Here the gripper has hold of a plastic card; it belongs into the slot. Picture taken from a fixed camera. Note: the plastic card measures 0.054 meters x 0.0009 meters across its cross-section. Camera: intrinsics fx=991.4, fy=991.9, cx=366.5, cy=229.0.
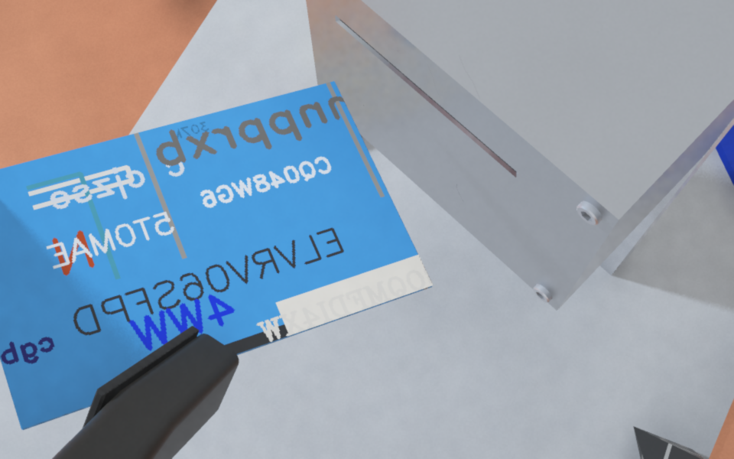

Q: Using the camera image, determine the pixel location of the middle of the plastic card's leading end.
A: (381, 179)

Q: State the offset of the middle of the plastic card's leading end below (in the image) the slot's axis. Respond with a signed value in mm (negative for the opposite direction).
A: 7.3

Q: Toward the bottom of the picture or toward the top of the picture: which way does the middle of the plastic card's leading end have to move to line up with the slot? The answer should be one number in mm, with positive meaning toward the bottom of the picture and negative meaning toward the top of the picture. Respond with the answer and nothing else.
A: -7.3

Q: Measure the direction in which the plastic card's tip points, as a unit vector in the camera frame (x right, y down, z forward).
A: [0.90, -0.29, 0.33]

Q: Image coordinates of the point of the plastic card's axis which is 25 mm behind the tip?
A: (276, 211)

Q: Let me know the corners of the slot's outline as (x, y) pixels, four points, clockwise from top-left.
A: (339, 20), (512, 169), (511, 172), (339, 23)

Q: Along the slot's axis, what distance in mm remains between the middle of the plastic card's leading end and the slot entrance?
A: 20.3 mm

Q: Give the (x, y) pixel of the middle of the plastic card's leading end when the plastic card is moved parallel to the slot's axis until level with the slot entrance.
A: (444, 119)

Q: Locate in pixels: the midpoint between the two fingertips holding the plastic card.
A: (75, 286)

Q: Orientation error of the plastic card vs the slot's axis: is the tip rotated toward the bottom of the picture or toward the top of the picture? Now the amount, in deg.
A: 25.1° down

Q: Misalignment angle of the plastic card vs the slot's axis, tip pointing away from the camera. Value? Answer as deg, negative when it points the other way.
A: 7.5

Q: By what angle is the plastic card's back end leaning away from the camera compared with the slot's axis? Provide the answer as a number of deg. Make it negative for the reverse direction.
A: -7.5

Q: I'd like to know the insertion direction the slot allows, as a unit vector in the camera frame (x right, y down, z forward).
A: [0.70, -0.68, 0.22]

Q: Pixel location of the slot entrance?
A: (423, 94)

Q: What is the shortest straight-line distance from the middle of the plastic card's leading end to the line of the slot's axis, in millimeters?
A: 7.4
